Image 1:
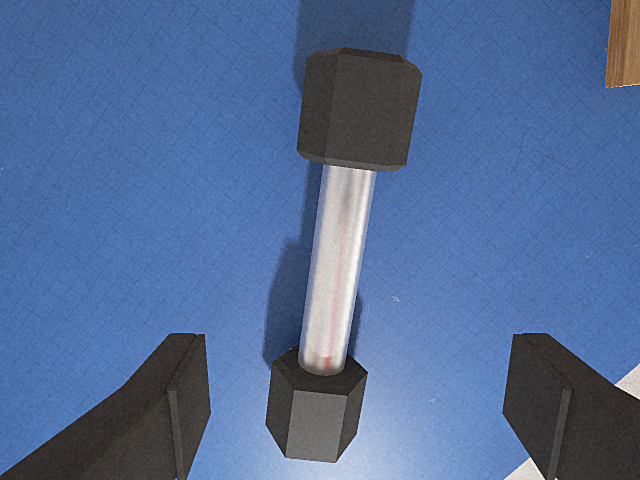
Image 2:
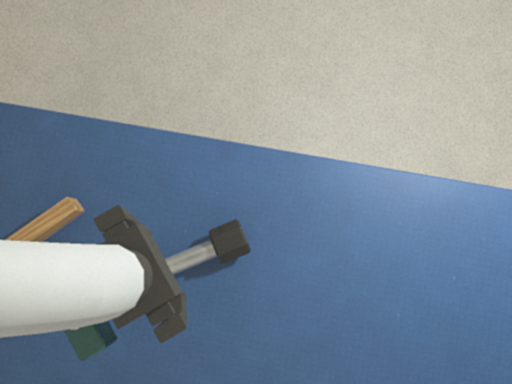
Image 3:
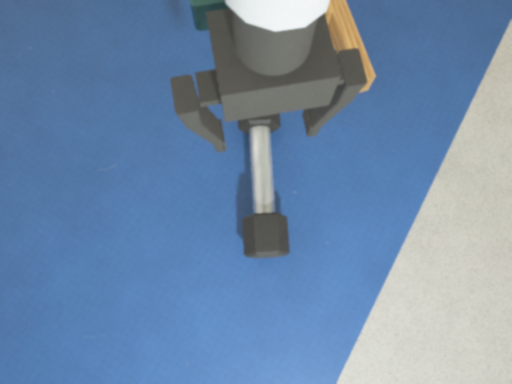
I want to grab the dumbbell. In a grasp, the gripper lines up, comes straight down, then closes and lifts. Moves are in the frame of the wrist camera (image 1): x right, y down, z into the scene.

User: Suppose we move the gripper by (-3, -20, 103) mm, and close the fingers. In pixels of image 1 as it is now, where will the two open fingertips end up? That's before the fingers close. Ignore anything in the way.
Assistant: (258, 265) and (406, 265)

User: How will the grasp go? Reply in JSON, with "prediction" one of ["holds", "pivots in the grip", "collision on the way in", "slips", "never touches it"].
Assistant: {"prediction": "holds"}
